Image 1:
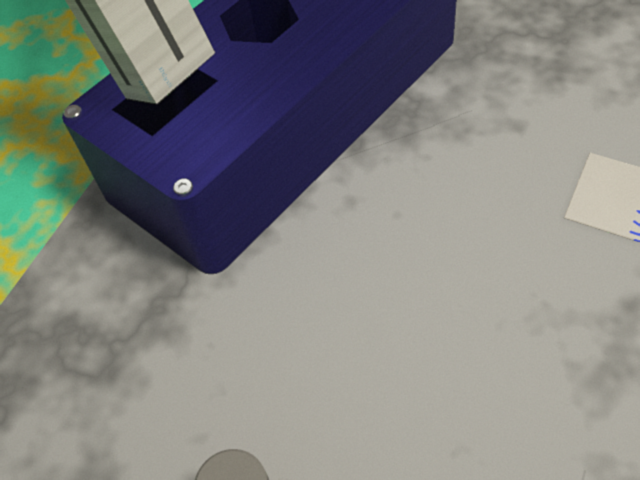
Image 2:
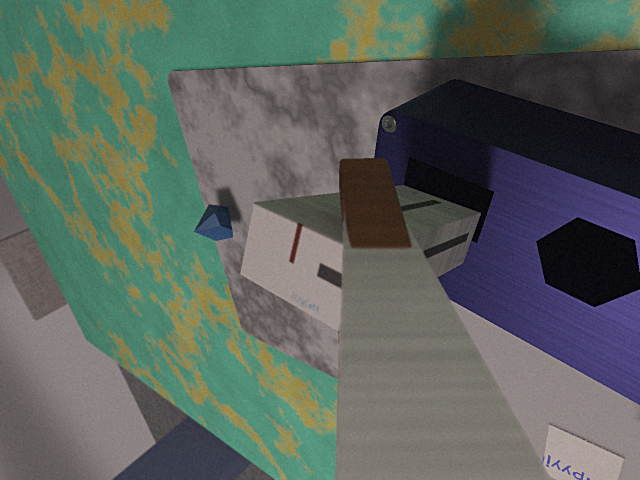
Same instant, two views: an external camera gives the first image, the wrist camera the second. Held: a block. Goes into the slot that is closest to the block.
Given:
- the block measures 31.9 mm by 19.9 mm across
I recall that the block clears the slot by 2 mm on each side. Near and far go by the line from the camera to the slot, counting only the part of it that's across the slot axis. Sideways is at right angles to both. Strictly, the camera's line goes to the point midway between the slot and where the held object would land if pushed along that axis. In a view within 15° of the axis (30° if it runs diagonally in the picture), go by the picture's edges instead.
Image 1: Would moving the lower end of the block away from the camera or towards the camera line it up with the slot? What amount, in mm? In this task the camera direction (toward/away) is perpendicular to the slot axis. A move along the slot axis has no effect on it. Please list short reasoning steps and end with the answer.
Image 1: leading end at (170, 76), slot at (165, 95)
Image 2: leading end at (432, 223), slot at (442, 199)
Let g be the gap along the axis, d the offset away from image 1's camera, and s the offset to the right in image 1
s ≈ 4.4 mm
In image 1 it looks 6.0 mm out along the axis: 0.74 g + 0.68 d - 0.01 s = 6.0
In image 2 it looks 8.4 mm out along the axis: 0.61 g - 0.8 d - 0.01 s = 8.4
Solving: g = 10.5 mm, d = -2.5 mm
Answer: 2.5 mm away
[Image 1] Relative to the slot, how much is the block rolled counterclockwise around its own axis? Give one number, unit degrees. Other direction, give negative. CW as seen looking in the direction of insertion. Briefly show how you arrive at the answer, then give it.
Across its leading end, its midline runs from (141, 101) to (198, 52)
Matched to the slot, that would run from (139, 101) to (200, 52)
So it's rolled about 4° counterclockwise
Answer: 4
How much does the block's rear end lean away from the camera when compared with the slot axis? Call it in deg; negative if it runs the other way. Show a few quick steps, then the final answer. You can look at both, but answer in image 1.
If it were straight, the block would be seen about 49° from end-on
It's seen about 68° from end-on
Its rear end leans 68 - 49 = 19° away from the camera, so its leading end points towards the camera
Answer: 19
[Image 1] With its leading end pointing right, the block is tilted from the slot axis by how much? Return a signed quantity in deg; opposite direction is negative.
10
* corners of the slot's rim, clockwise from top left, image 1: (111, 109), (177, 56), (218, 80), (152, 136)
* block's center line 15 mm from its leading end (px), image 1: (151, 41)
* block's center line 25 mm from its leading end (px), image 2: (404, 231)
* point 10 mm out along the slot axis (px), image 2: (430, 210)
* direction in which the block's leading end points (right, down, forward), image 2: [0.58, -0.14, 0.80]
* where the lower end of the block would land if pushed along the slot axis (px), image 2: (446, 211)
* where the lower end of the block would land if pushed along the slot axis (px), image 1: (177, 96)
